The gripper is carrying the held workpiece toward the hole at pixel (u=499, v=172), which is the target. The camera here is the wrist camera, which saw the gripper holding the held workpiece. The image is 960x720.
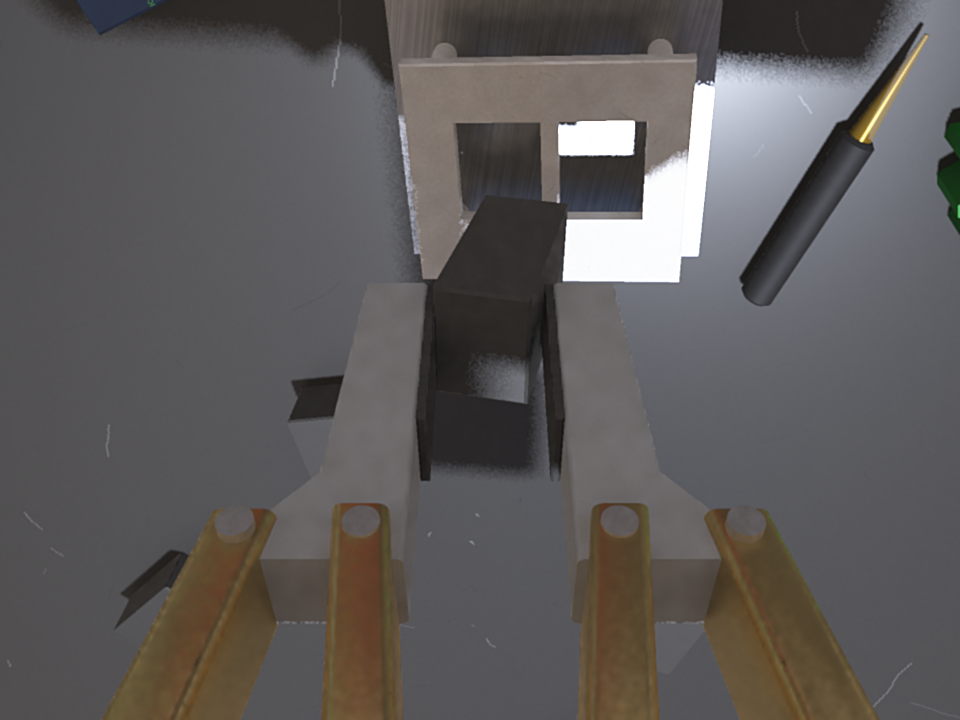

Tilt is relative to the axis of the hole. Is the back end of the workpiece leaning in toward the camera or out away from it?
toward

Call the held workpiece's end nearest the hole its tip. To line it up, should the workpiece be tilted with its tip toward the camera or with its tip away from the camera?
Tilt it 3.5° with its tip toward the camera.

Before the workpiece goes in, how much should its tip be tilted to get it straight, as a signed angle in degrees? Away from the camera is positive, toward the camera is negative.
-3.5°

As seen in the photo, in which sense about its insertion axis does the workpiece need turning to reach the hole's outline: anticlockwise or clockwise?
anticlockwise

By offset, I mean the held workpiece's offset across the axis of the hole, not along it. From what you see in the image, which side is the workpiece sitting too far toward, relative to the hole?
The right

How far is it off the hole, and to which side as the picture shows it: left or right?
7.6 mm to the right

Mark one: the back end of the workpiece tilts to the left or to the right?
left

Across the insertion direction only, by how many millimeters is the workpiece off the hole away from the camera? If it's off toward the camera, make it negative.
+6.9 mm
